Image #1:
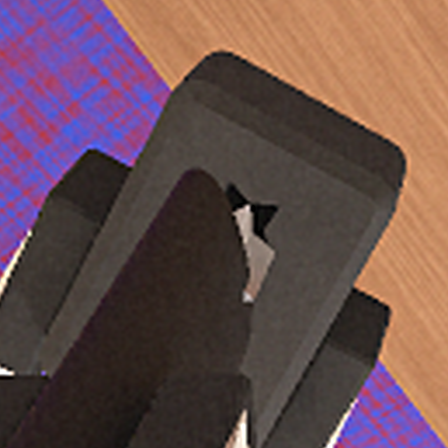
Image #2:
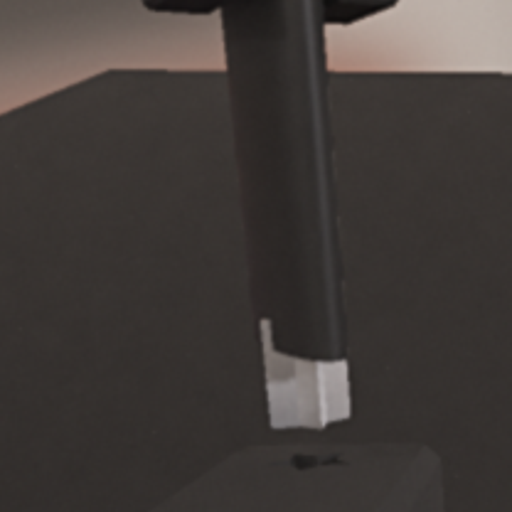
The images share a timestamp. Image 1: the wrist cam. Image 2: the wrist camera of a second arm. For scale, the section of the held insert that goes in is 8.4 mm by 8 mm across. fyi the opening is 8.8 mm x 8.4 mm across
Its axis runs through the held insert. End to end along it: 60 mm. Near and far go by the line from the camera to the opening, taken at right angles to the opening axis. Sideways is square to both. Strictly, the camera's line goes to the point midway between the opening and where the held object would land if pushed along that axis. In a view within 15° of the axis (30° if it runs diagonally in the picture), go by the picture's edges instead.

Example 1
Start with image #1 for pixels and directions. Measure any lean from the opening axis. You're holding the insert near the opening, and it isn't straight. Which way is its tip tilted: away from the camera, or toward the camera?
toward
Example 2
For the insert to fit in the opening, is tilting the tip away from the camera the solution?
Yes
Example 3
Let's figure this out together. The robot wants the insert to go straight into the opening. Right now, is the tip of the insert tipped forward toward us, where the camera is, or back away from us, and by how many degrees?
Forward toward us, 4.9 degrees.
